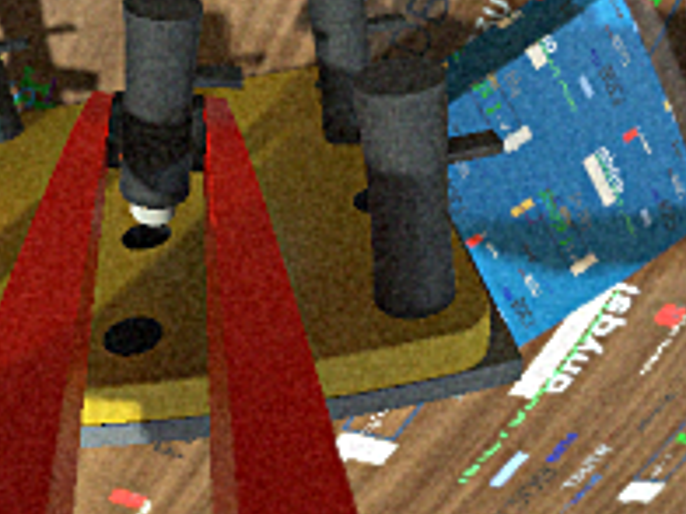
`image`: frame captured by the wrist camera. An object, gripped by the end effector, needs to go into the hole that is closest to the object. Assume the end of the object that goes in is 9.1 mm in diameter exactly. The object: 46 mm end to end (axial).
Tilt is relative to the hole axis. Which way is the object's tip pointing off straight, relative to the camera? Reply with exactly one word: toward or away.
away
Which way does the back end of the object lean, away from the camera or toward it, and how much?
Toward the camera, 11.2 degrees.
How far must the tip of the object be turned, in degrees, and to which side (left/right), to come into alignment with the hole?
11.8 degrees, right
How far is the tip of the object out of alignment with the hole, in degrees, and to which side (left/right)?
11.8 degrees, left
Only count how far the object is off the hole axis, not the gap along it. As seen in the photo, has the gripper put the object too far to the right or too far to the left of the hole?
It has put it too far to the right.
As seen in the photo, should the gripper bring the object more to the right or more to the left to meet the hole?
It should bring it more to the left.
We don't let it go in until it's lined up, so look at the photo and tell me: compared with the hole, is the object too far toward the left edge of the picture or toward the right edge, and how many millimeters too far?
Toward the right edge, 2.7 mm
